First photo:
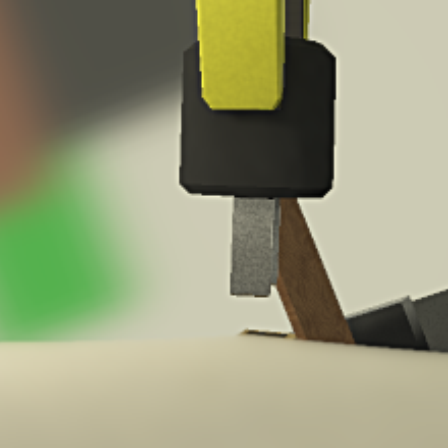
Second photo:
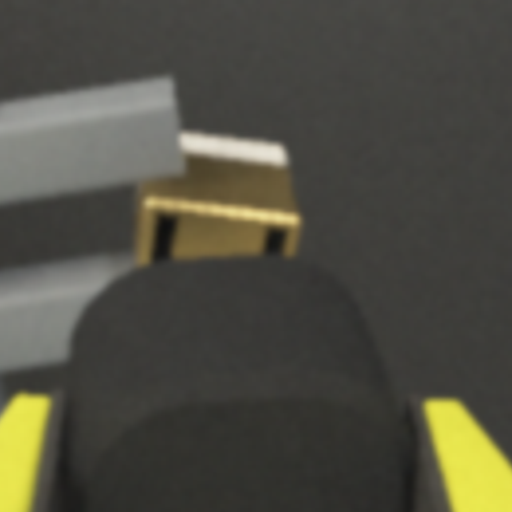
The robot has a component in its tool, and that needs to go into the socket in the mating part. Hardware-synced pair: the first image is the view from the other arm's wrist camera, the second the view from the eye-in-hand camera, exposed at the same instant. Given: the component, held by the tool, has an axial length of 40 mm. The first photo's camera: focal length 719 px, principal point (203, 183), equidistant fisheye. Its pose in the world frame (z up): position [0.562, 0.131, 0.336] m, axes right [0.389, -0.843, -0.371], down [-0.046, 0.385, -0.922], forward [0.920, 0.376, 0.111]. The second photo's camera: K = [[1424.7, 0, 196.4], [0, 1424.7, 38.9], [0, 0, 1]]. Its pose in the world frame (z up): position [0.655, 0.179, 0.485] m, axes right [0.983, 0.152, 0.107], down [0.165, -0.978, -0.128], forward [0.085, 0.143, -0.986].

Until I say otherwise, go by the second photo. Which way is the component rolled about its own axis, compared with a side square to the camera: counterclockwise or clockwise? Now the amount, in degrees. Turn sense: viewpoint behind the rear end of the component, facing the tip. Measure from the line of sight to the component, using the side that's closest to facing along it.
8° clockwise
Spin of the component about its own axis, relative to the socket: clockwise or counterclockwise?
Counterclockwise
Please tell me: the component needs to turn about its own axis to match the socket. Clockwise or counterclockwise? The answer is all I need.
Clockwise
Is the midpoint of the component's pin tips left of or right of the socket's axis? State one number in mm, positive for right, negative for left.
-2.0
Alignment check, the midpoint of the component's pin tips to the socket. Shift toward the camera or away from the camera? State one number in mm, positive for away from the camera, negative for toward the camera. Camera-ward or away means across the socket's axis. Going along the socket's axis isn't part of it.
0.4
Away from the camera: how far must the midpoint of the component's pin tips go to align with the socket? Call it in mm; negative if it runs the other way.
0.4
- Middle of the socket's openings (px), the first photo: (256, 343)
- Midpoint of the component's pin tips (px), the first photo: (254, 290)
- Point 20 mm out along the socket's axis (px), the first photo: (258, 228)
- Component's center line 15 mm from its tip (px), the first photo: (258, 200)
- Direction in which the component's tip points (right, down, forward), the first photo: [-0.03, 1.00, 0.01]
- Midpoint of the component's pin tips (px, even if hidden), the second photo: (203, 287)
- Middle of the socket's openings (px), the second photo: (218, 250)
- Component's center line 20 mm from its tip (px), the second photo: (222, 385)
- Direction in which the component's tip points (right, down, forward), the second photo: [-0.08, -0.30, 0.95]
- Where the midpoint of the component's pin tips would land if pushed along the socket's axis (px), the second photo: (200, 248)
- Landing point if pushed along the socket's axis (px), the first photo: (253, 346)
